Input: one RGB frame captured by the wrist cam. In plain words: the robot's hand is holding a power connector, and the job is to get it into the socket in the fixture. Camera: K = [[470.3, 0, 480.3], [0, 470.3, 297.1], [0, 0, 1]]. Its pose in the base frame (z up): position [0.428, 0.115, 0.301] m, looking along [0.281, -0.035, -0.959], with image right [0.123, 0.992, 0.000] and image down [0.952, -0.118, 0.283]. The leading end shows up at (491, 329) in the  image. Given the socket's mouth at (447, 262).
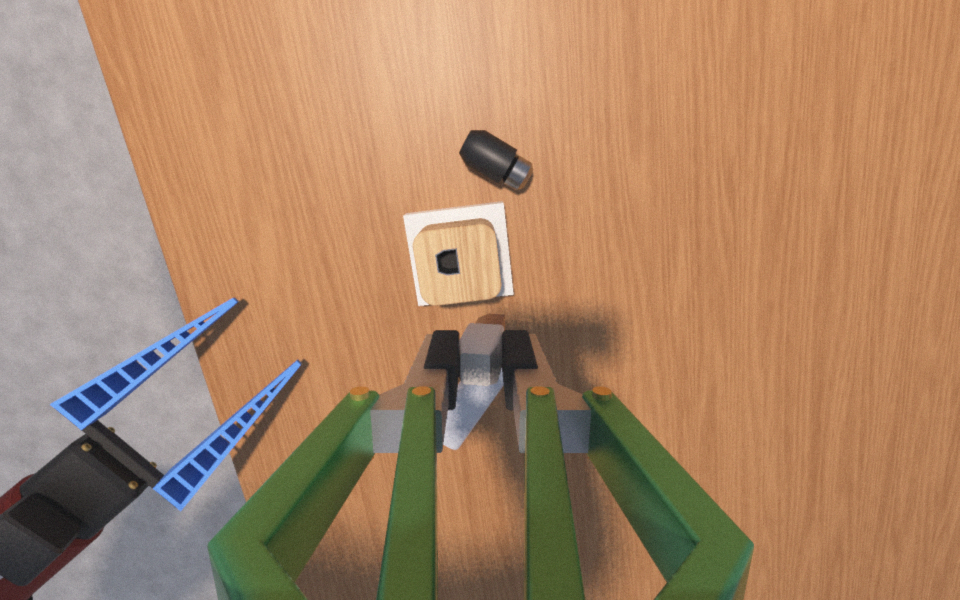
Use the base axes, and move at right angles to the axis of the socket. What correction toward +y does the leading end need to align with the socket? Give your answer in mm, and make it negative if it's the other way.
-21.8
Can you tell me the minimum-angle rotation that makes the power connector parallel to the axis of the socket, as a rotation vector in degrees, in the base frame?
[-9, 0, 0]
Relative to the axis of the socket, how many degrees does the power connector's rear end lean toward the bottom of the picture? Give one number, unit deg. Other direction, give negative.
1
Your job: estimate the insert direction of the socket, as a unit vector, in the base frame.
[0.00, 0.00, -1.00]
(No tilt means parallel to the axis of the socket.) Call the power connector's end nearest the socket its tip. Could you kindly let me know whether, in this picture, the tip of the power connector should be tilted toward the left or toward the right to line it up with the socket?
The tip should be tilted toward the left.
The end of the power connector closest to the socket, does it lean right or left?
It leans right.
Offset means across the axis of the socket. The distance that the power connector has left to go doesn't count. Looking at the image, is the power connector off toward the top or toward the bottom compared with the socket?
It's off toward the bottom of the image.
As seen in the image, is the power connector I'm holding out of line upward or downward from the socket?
downward
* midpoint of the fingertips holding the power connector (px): (480, 349)
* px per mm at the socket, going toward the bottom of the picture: 1.7
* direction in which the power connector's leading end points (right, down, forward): [0.16, -0.29, 0.94]
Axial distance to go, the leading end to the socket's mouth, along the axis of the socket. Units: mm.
Unclear from nearly end-on: roughly 73 to 101 mm. A side view would help.
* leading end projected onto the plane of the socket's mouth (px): (488, 276)
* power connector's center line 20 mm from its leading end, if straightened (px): (492, 348)
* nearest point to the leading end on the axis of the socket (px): (432, 309)
